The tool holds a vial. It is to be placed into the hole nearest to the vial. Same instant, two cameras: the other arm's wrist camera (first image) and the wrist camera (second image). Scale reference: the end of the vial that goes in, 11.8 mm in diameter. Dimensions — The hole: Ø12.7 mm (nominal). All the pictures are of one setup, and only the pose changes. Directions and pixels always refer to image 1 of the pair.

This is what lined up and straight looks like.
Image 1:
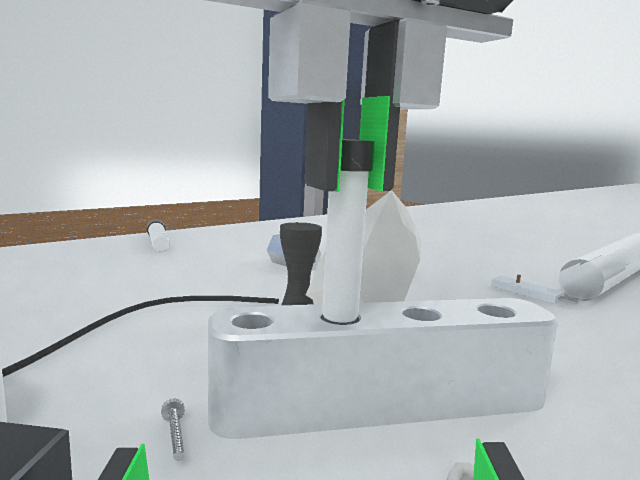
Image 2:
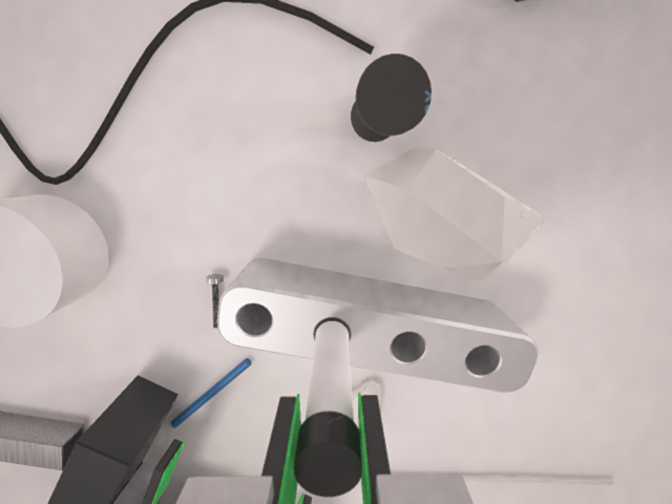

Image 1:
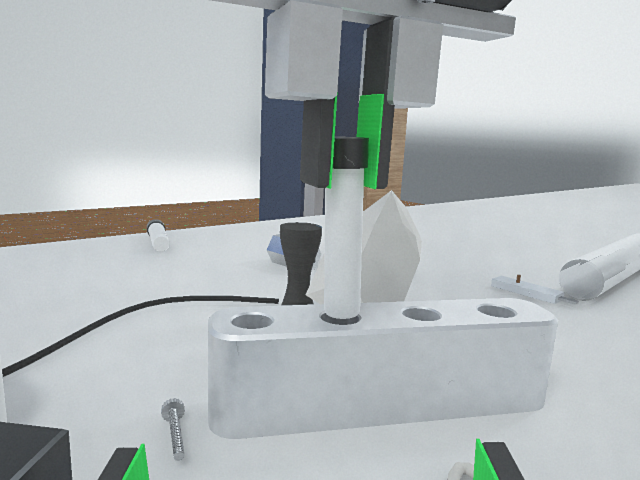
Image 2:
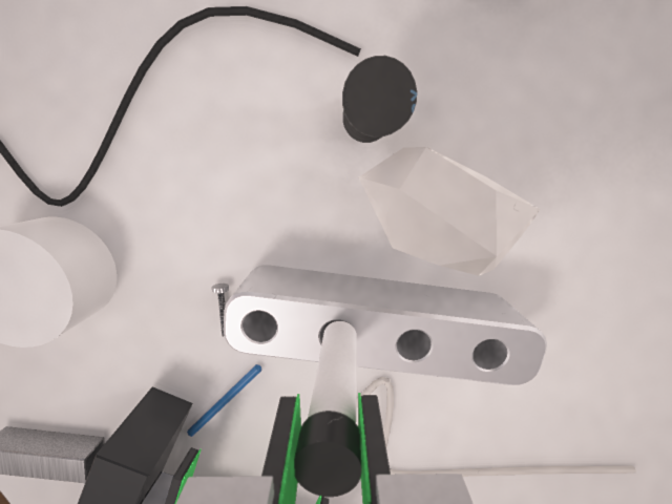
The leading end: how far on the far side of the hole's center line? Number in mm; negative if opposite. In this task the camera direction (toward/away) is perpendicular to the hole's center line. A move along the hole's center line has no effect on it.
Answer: 2

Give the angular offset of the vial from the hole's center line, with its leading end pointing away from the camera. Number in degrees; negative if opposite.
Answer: 1.0

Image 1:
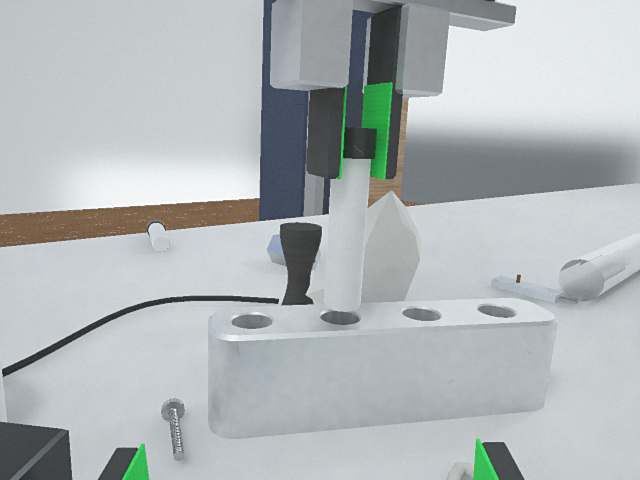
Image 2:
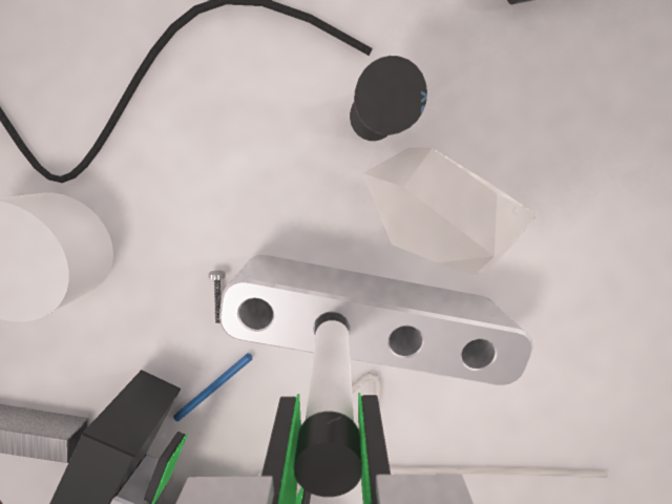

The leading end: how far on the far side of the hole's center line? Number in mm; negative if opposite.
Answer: 0

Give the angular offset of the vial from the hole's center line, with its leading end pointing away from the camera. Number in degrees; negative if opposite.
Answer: 0.2

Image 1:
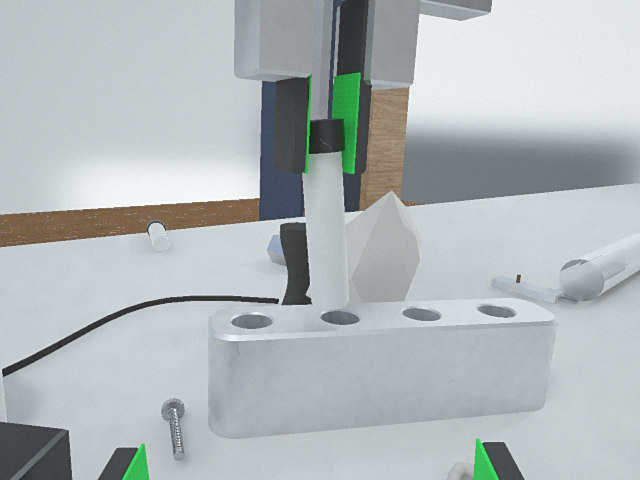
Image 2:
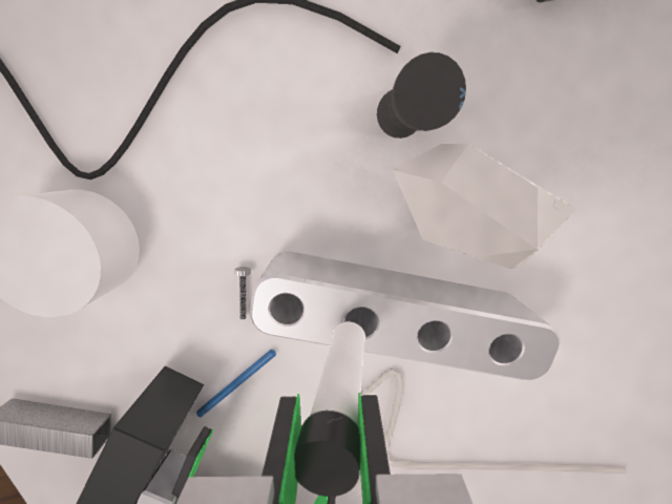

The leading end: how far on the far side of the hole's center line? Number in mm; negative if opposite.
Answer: -4

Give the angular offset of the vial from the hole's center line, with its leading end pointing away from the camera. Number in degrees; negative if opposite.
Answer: 2.9

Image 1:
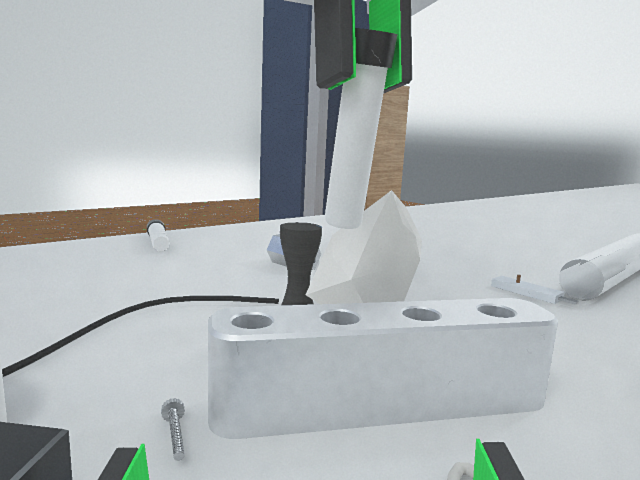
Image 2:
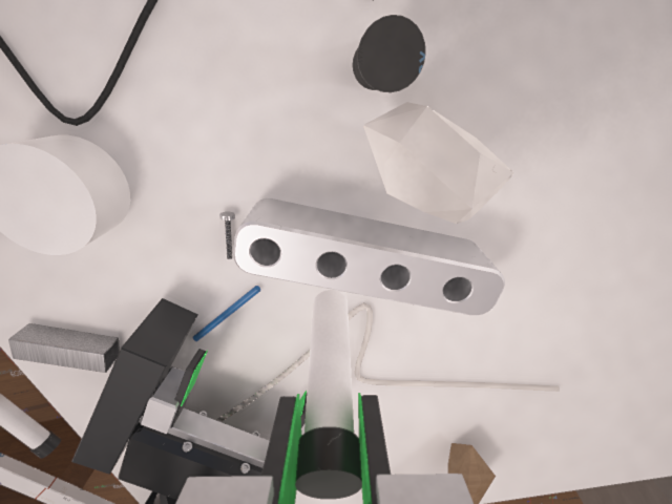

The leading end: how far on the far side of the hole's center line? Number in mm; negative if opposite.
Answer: 2

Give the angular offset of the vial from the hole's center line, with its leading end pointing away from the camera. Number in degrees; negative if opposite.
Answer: 7.7
